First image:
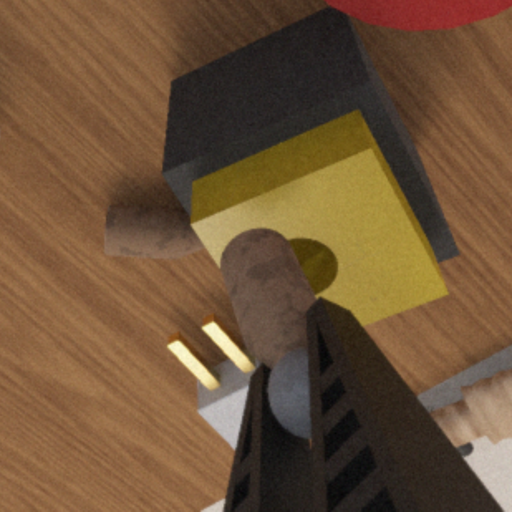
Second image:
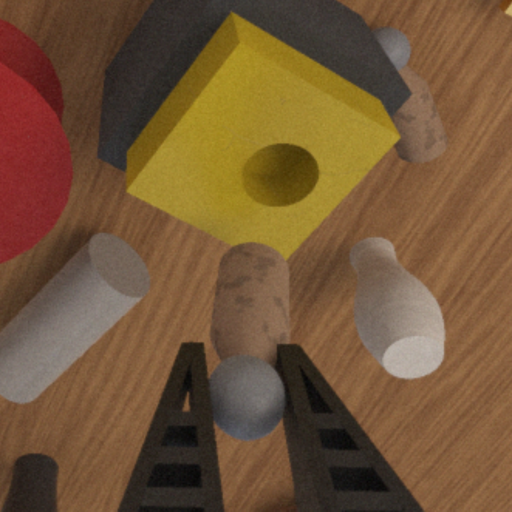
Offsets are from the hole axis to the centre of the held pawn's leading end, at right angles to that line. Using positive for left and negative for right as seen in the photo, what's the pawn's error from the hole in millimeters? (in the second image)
+8.8 mm

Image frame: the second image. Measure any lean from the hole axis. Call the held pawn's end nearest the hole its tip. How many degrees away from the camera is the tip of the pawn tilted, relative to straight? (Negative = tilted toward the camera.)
9°

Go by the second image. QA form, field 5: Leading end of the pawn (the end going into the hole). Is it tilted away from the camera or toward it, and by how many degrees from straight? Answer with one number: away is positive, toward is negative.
9°

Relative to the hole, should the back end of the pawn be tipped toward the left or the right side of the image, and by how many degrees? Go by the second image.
Toward the right side, 8 degrees

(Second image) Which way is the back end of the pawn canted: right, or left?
It's canted left.

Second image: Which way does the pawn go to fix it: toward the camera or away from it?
Toward the camera, 11.9 mm.

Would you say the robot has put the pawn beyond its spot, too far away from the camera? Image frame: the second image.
Yes
